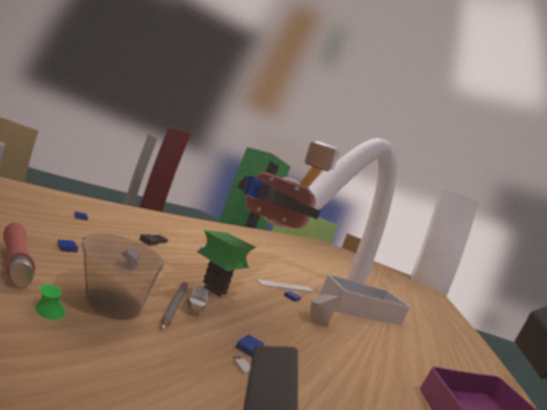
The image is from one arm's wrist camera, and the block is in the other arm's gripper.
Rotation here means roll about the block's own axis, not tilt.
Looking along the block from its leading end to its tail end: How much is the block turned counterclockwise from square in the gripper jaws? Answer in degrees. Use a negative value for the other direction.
8

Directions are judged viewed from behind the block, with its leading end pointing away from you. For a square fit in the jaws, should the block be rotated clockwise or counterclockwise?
Counterclockwise
